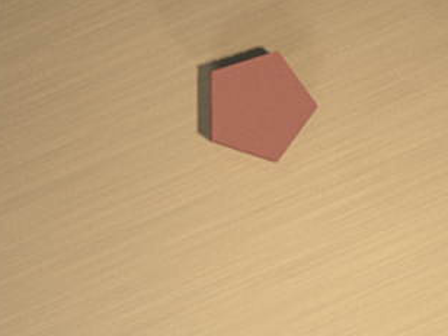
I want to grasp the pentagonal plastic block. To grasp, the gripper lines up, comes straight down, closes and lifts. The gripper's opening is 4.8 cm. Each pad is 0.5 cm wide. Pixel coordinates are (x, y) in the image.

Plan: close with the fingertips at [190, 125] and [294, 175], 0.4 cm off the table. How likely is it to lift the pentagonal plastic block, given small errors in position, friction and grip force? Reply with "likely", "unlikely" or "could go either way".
could go either way
